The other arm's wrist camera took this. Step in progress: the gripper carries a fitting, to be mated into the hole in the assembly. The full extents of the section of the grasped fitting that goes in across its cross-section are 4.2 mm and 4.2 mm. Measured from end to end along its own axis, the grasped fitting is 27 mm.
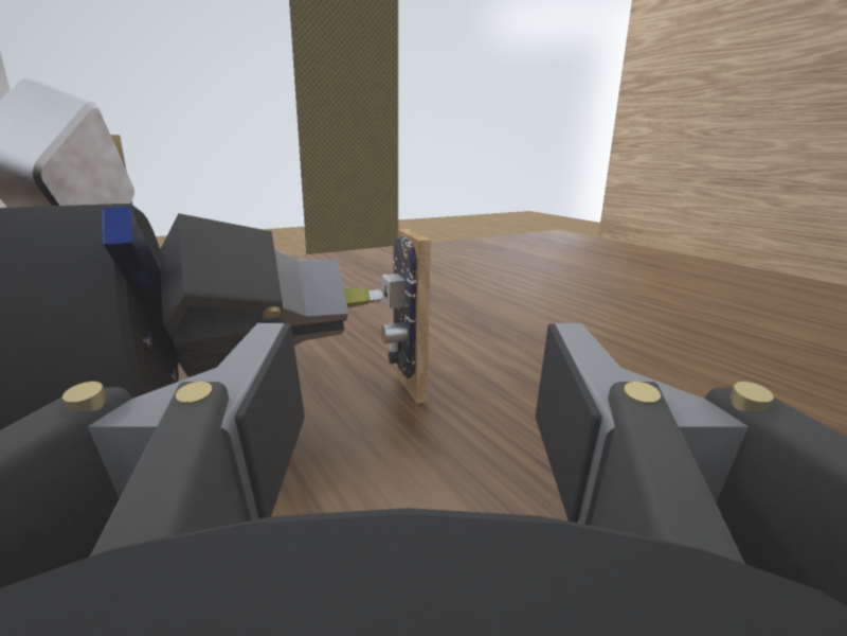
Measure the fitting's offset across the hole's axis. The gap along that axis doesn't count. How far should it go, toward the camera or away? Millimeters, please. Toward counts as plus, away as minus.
-3.6 mm

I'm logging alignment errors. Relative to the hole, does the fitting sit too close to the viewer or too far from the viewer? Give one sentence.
It sits too close to the viewer.

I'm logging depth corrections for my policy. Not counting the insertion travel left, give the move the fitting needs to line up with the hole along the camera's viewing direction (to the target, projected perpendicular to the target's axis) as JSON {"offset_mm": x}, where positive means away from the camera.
{"offset_mm": 3.6}

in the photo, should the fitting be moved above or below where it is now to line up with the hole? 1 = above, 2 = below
1
